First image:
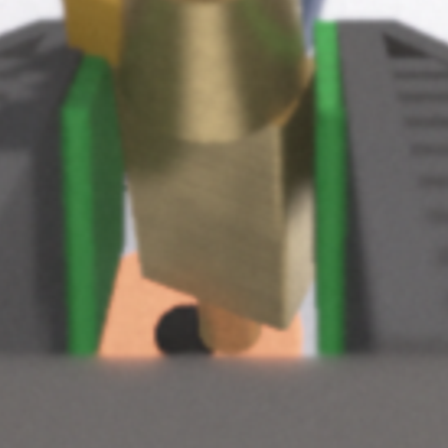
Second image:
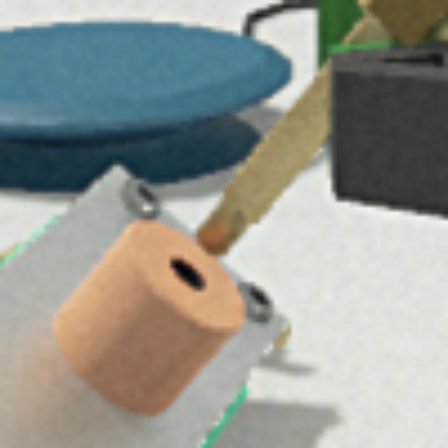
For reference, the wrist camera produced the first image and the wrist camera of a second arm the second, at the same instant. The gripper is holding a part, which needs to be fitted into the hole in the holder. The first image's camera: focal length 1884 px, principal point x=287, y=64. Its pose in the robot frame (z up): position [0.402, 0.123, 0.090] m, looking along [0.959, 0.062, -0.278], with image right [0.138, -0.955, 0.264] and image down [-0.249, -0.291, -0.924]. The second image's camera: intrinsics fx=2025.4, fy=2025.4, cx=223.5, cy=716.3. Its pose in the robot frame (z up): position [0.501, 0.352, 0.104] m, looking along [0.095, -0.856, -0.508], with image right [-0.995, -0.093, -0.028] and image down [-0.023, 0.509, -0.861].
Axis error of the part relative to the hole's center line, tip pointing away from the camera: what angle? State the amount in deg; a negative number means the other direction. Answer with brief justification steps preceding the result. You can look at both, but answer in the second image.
If it were straight, the part would be seen about 66° from end-on
It's seen about 65° from end-on
Its tail end leans 66 - 65 = 1° nearer to the camera, so its tip points further from the camera
Answer: +1
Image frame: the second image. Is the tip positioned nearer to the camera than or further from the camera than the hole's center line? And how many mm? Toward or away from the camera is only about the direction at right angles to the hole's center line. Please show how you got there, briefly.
The second image: tip at x=209, y=244, hole at x=188, y=273
The first image: tip at x=231, y=328, hole at x=188, y=333
Let g be the gap along the axis, d the offset away from the second image's camera, and s the offset to the right in the second image
s ≈ -0.3 mm
In the second image it looks 4.1 mm out along the axis: 0.91 g + 0.42 d = 4.1
In the first image it looks 3.1 mm across the axis (right is positive): 0.87 d - 0.5 s = 3.1
Solving: g = 2.9 mm, d = 3.4 mm
Answer: further, 3.4 mm
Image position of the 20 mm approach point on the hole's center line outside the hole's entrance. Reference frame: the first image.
x=174, y=193
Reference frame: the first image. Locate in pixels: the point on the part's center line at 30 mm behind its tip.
x=213, y=88
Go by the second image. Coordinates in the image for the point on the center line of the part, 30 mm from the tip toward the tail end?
x=380, y=40
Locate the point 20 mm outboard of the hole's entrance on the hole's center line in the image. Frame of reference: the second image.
x=300, y=142
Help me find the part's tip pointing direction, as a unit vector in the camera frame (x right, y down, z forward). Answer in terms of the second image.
[-0.59, 0.58, 0.56]
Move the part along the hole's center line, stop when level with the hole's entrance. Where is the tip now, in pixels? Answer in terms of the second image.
x=194, y=262
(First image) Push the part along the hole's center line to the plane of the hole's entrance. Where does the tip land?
x=232, y=346
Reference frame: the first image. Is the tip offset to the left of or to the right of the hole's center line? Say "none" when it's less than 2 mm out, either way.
right
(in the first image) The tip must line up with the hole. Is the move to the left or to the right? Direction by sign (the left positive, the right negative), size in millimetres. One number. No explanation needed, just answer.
+3.1
